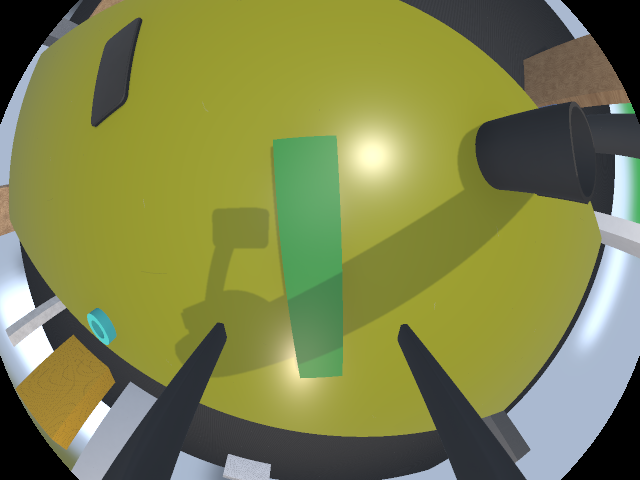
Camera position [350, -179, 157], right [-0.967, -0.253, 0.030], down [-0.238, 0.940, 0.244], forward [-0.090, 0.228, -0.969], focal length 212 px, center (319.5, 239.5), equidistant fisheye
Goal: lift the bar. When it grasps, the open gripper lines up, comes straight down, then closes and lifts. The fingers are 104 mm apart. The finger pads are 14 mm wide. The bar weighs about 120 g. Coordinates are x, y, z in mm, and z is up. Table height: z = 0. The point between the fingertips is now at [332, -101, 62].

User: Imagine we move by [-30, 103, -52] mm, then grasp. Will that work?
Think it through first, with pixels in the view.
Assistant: Open fingertips: [268, 377] and [366, 377]
Their height above the table: 10 mm
Way in: clear.
Between the pads: nothing. They close 2 mm to the side of it.
Answer: No.
